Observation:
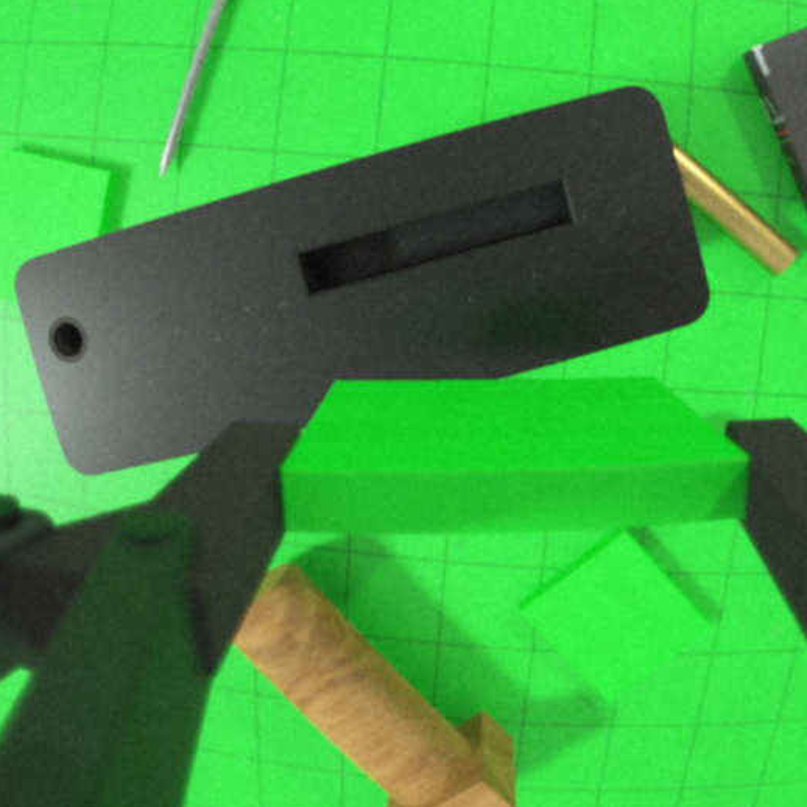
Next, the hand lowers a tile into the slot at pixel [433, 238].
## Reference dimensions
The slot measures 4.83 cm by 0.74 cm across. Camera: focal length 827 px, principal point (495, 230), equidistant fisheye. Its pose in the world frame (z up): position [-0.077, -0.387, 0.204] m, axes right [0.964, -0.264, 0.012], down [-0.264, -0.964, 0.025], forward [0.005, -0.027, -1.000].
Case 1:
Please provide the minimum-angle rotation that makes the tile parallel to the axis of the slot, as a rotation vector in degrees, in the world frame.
[-1, -2, 0]
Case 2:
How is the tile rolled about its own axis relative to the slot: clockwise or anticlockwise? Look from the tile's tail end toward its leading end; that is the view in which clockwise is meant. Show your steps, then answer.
Across its leading end, its midline runs from (336, 402) to (652, 397)
Matched to the slot, that would run from (343, 442) to (648, 357)
So it's rolled about 15° clockwise
=> clockwise
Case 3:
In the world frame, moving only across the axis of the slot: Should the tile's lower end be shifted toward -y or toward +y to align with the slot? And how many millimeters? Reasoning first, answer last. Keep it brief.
Move to the right ≈ -10.5 mm, along [0.96, -0.26, 0.00]
Move toward the bottom of the picture ≈ -23.6 mm, along [-0.26, -0.96, 0.00]
y: -10.5 × -0.26 + -23.6 × -0.96 = 25.4 mm
=> +y, 25.4 mm
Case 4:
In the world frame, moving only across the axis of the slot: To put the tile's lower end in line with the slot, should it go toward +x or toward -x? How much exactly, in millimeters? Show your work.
Move to the right ≈ -10.5 mm, along [0.96, -0.26, 0.00]
Move toward the bottom of the picture ≈ -23.6 mm, along [-0.26, -0.96, 0.00]
x: -10.5 × 0.96 + -23.6 × -0.26 = -3.9 mm
=> -x, 3.9 mm
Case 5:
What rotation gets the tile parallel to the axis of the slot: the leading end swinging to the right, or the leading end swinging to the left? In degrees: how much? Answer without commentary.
right, 3°
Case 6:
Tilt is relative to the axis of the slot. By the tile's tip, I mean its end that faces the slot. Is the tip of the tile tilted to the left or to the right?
The tip is tilted to the left.
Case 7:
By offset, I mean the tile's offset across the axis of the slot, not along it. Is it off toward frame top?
No
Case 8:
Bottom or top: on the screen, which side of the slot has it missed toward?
bottom
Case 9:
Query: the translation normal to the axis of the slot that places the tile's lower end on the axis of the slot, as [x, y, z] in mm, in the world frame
[-3.9, 25.6, 0.0]
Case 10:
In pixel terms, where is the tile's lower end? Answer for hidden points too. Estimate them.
(496, 401)
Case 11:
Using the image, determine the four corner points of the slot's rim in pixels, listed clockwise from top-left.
(296, 254), (562, 181), (574, 222), (308, 295)
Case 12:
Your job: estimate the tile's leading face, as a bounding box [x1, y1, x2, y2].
[335, 375, 653, 424]
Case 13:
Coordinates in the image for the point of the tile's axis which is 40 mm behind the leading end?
(518, 494)
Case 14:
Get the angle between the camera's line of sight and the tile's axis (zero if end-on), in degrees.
14°
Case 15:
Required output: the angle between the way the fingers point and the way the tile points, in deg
7°
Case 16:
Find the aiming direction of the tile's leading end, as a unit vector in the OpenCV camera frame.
[-0.06, -0.04, 1.00]
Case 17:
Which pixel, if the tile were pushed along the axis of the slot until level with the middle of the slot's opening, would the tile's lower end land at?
(494, 373)
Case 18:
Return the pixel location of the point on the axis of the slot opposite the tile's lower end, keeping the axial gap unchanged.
(424, 243)
